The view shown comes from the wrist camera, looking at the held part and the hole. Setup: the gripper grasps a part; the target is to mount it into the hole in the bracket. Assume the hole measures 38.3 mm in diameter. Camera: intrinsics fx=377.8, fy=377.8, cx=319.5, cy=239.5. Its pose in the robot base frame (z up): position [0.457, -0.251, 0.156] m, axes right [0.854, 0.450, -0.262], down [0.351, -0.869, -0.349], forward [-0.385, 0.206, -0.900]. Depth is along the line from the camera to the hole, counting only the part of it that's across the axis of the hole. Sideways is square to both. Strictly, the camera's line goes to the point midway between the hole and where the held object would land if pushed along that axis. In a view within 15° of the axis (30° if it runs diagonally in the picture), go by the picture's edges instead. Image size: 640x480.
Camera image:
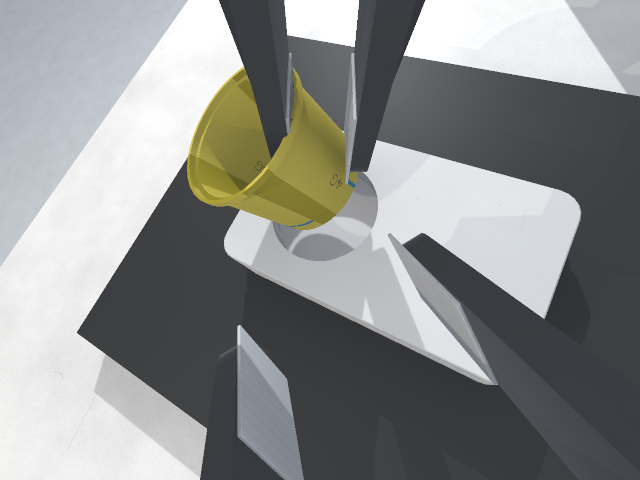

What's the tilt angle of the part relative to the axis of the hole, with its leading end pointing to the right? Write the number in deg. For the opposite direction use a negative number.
19.4

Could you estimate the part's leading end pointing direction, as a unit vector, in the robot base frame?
[0.33, 0.17, -0.93]

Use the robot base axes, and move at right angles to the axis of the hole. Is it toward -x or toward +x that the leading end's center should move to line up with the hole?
+x

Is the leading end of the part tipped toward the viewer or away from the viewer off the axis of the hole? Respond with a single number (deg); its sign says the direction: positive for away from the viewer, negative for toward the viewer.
-10.2

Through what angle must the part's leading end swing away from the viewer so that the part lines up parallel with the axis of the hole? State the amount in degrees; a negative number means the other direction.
10.2

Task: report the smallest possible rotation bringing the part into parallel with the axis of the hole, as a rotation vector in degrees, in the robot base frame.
[-10, 19, 0]

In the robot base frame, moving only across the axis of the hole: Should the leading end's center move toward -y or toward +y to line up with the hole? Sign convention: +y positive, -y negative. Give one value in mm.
-5.0

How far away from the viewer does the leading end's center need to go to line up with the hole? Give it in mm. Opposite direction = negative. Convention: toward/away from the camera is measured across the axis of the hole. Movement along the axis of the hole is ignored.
-5.6

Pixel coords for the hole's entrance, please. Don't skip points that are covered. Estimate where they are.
[323, 208]

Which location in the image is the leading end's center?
[314, 180]

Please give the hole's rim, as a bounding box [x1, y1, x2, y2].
[272, 161, 377, 261]

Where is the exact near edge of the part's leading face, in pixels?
[332, 218]

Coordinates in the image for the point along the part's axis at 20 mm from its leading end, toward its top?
[272, 152]

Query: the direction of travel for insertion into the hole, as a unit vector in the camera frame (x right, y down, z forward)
[0.26, 0.35, 0.90]

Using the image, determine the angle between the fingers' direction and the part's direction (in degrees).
37.1

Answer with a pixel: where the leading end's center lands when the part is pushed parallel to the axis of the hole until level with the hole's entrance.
[321, 193]

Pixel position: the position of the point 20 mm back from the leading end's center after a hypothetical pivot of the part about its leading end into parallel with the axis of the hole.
[294, 145]

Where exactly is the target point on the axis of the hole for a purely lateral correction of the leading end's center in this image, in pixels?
[315, 196]
